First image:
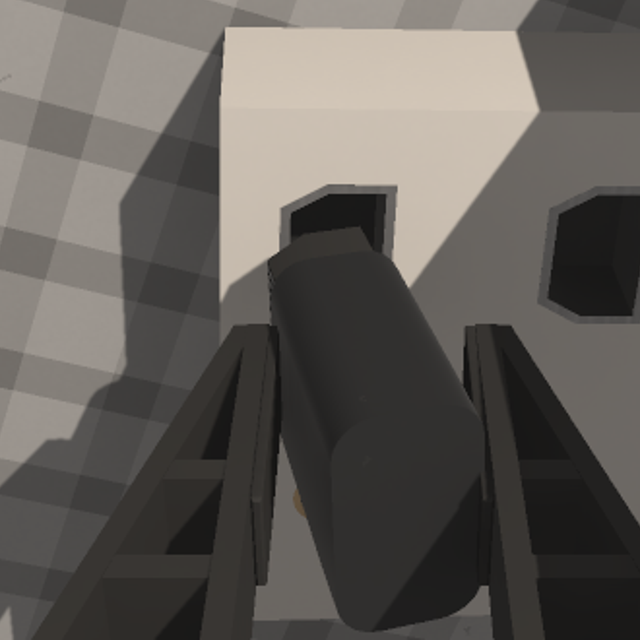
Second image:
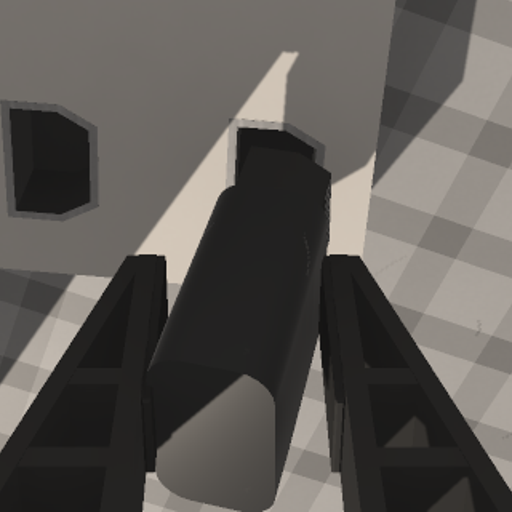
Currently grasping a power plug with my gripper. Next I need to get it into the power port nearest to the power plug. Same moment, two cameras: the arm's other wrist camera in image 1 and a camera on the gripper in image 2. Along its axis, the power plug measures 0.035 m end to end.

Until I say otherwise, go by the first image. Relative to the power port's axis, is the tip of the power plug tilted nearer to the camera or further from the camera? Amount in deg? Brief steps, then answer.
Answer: Tip at [315, 298]
30 mm back along its center line: [391, 479]
If it were straight, that would be at [327, 513]
The difference has a component of 23.3 px nearer to the camera
At about 8.99 px/mm, that's 23.3 / 8.99 = 2.6 mm
Its back end leans asin(2.6 / 30) = 5° that way, so its tip points further from the camera
So: Further, 5 deg
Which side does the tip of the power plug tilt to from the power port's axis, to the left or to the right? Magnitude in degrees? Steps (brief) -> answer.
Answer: Tip at [315, 298]
30 mm back along its center line: [391, 479]
If it were straight, that would be at [327, 513]
The difference has a component of 66.5 px to the right
At about 12.03 px/mm, that's 66.5 / 12.03 = 5.5 mm
Its back end leans asin(5.5 / 30) = 11° that way, so its tip points to the left
So: Left, 11 deg
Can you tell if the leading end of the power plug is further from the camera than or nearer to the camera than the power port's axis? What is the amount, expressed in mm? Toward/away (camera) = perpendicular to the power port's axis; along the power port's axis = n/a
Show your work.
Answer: The first image: tip at [315, 298], power port at [336, 256]
The second image: tip at [291, 200], power port at [273, 182]
Let g be the gap along the axis, d the offset away from the first image's camera, and s the offset to the right in the first image
s ≈ -2.5 mm
In the first image it looks 4.1 mm out along the axis: 0.57 g + 0.82 d + 0.01 s = 4.1
In the second image it looks 2.0 mm out along the axis: 0.58 g - 0.81 d + 0.08 s = 2.0
Solving: g = 5.5 mm, d = 1.2 mm
So: Further, 1.2 mm
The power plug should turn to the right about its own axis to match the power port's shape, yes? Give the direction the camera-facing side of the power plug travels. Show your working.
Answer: Across its tip, its midline runs from [269, 305] to [361, 291]
Matched to the power port, that would run from [269, 303] to [361, 293]
So it's rolled about 3° to the left
So: Yes
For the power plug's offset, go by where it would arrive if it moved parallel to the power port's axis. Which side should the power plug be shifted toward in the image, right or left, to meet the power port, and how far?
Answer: Right, 2.5 mm
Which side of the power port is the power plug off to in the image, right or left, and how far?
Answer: Left, 2.5 mm
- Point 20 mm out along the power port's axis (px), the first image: [346, 378]
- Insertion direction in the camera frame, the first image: [-0.07, -0.45, 0.89]
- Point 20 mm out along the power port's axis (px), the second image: [265, 286]
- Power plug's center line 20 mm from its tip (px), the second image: [251, 321]
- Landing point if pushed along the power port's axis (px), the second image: [292, 174]
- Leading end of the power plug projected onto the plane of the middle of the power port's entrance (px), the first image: [313, 267]
